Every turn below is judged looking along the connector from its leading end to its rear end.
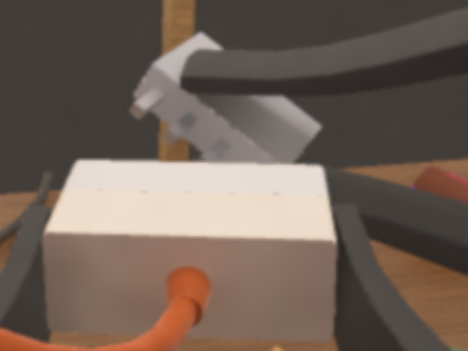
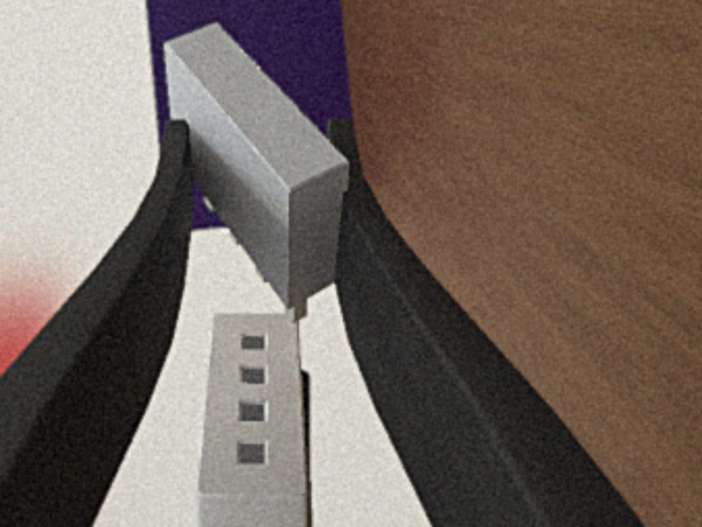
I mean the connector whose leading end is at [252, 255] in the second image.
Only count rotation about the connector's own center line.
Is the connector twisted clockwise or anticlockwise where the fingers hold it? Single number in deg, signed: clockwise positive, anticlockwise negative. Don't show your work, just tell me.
32

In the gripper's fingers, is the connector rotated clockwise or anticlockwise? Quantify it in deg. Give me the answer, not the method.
Clockwise, 32°
